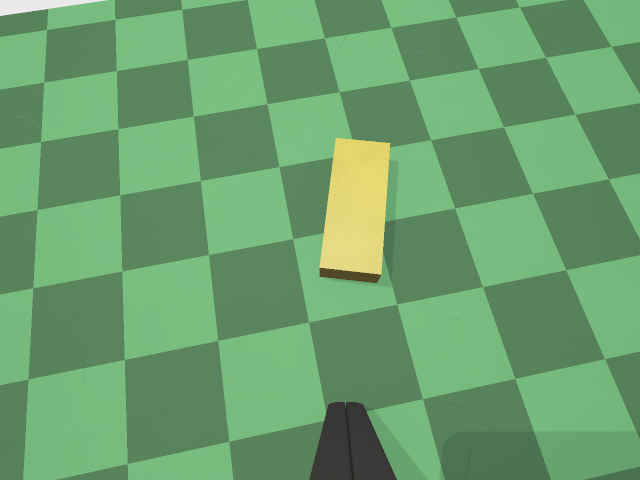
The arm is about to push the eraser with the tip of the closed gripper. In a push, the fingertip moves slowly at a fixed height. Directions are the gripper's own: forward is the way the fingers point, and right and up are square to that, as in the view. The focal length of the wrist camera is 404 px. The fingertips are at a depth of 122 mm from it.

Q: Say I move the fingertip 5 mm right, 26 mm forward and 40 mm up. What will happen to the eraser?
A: It slides along with almost no turn.

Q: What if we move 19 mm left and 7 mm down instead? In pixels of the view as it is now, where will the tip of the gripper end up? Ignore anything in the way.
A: [282, 431]
